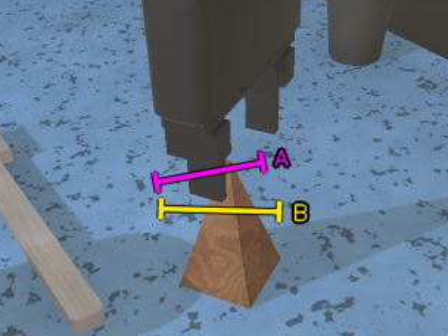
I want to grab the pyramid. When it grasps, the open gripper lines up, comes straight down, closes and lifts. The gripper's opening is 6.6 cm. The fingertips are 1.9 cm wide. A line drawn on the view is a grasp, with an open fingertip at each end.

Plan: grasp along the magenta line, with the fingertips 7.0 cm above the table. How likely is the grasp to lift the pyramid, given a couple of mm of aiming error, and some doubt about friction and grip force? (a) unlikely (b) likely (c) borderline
a
